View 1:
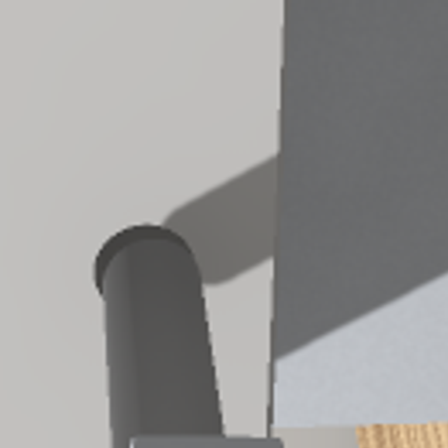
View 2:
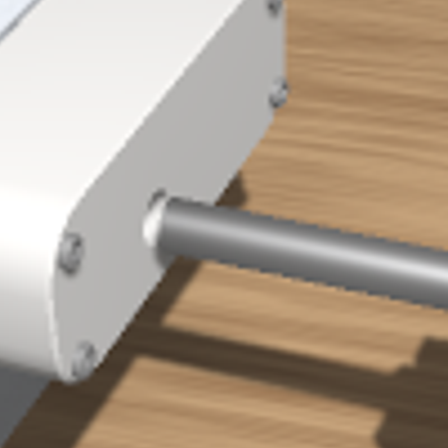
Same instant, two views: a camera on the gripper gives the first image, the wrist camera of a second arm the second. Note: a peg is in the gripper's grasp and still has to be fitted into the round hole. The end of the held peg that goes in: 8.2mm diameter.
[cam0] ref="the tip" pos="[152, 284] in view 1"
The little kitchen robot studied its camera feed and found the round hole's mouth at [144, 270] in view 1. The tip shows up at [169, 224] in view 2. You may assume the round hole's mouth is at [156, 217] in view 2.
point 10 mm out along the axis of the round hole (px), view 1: [148, 331]
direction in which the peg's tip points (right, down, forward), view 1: [-0.15, -0.22, 0.96]
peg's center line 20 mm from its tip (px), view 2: [299, 250]
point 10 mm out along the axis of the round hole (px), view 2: [219, 231]
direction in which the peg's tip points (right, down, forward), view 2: [-0.93, -0.18, 0.33]
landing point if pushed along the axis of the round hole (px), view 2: [156, 221]
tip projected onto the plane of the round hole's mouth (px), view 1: [151, 272]
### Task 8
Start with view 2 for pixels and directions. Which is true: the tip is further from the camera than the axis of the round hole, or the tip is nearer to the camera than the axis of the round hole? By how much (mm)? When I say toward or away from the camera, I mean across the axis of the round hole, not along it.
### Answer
0 mm
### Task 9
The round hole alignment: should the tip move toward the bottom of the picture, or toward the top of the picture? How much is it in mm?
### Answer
1 mm up
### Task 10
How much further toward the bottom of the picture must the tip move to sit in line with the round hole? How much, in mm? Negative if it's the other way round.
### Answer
-1
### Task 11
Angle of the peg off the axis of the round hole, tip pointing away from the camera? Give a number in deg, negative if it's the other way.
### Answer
-2
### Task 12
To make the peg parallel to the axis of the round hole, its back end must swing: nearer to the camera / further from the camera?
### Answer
nearer
